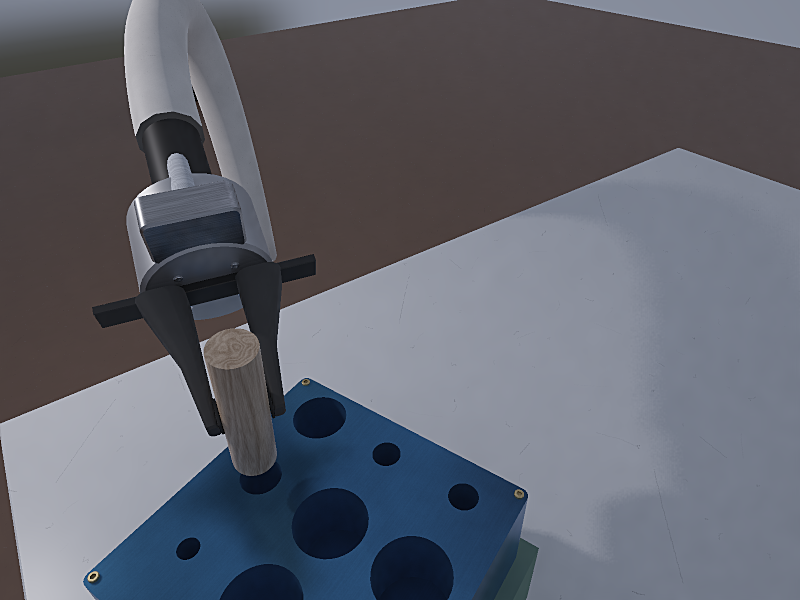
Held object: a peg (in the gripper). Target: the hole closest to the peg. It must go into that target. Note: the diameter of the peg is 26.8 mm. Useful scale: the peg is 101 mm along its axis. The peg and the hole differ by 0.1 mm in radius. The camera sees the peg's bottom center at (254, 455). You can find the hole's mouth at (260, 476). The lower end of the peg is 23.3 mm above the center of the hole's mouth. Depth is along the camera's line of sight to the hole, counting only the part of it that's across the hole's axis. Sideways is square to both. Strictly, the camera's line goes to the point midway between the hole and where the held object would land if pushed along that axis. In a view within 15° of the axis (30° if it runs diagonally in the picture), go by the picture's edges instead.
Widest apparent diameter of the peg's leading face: 46 px
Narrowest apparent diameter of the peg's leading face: 37 px
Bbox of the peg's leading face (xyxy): [232, 437, 276, 475]
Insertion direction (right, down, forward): [0.03, 0.79, 0.61]
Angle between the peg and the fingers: 76 degrees
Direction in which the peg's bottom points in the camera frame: [-0.06, 0.72, 0.69]
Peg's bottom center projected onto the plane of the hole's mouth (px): (261, 478)
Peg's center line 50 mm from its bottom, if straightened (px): (238, 400)
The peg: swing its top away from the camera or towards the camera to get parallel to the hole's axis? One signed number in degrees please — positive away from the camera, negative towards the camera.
+8
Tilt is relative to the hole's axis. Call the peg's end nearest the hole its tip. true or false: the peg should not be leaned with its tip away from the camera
true
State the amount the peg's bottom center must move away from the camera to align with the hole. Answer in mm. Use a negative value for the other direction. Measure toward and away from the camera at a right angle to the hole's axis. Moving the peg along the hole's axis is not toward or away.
+2
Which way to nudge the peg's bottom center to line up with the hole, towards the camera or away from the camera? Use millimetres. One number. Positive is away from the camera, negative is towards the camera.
+2
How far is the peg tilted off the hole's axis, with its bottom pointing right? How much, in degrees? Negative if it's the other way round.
-2
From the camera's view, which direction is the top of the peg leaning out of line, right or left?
Right
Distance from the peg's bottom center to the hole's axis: 2 mm
